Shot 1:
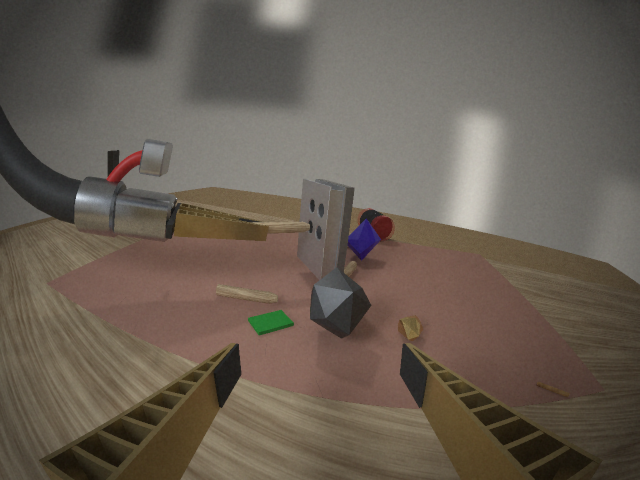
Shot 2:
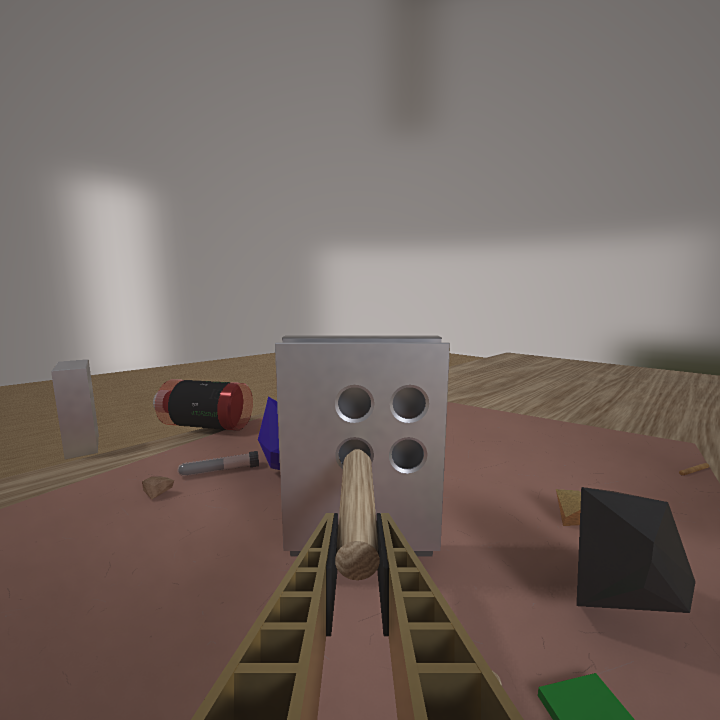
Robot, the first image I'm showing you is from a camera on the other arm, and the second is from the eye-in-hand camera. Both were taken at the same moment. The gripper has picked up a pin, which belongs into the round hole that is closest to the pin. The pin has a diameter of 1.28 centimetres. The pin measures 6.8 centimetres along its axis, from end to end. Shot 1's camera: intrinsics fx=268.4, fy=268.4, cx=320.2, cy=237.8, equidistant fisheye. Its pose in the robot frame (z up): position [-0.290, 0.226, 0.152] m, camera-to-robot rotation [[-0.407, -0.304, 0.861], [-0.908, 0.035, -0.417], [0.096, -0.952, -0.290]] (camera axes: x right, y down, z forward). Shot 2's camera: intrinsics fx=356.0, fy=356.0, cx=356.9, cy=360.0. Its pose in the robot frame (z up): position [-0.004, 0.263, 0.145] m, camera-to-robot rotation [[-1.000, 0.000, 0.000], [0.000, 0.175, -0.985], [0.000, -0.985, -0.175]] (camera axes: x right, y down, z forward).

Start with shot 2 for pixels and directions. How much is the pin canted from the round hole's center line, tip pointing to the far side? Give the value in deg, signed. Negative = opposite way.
0
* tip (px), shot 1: [308, 226]
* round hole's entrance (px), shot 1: [309, 226]
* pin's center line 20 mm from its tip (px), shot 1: [293, 227]
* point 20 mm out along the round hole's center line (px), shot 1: [294, 227]
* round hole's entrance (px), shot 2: [354, 455]
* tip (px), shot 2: [357, 456]
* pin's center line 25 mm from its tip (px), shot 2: [357, 483]
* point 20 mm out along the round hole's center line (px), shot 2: [354, 475]
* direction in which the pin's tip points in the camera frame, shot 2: [0.00, -0.18, 0.98]
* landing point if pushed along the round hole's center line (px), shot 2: [357, 455]
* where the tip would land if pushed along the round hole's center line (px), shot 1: [310, 226]

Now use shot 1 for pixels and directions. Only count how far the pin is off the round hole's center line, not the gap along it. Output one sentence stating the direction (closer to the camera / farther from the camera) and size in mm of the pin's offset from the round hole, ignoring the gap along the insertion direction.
The pin is 1 mm closer to the camera.

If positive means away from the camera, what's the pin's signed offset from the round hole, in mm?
-1 mm
